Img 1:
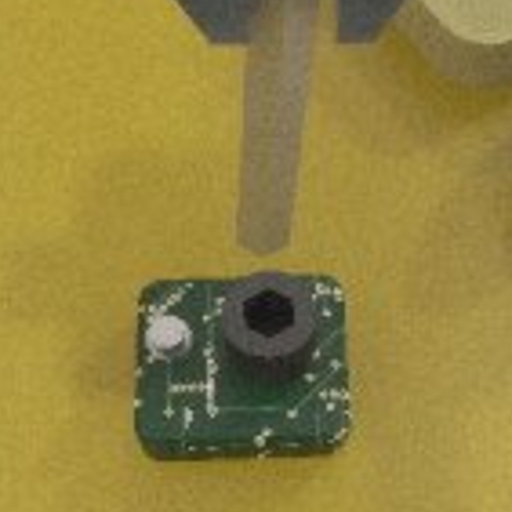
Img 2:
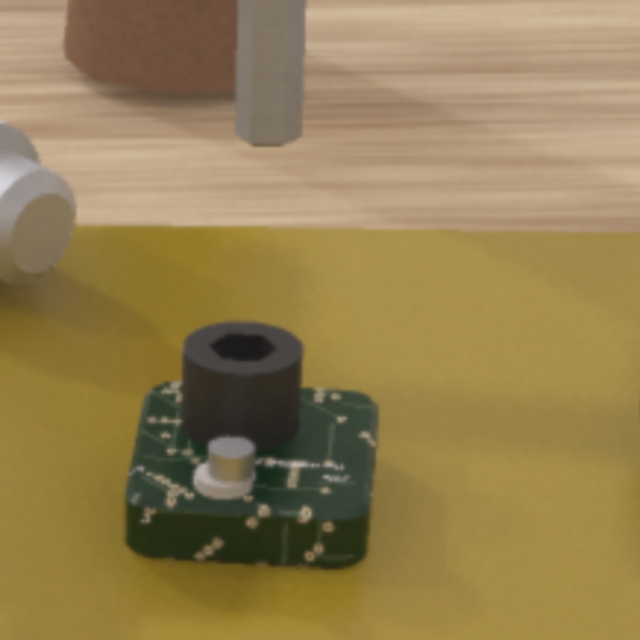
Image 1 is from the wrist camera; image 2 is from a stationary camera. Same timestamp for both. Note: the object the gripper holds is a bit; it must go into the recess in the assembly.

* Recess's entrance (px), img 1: (268, 312)
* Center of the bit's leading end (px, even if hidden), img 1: (262, 233)
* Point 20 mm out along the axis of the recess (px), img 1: (264, 251)
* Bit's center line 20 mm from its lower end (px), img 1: (270, 148)
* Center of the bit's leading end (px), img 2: (268, 138)
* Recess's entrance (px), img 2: (243, 347)
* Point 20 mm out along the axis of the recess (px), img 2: (249, 200)
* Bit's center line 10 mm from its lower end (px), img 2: (270, 59)
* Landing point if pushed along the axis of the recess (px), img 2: (258, 348)
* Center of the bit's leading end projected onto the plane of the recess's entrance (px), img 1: (269, 323)
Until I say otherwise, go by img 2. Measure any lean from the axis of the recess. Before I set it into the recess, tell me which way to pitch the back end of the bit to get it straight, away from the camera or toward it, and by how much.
Toward the camera by 4.9°
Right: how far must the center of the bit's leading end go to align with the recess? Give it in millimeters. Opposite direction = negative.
-2
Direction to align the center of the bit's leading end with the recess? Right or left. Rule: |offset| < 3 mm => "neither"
neither
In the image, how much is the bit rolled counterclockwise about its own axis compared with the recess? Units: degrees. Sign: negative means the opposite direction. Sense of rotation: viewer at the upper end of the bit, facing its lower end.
-0.8
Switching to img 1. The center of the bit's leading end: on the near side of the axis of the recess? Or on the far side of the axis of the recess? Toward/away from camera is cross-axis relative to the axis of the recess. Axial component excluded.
Near side
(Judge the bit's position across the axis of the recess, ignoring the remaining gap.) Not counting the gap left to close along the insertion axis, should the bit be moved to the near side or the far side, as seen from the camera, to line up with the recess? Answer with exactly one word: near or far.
far
